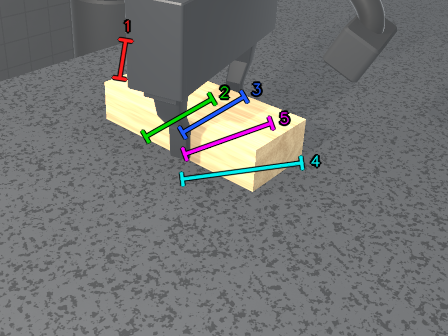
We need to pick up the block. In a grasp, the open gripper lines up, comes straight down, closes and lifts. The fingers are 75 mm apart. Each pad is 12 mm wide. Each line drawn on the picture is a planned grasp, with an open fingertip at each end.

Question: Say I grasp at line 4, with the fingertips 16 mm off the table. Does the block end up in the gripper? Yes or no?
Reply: No
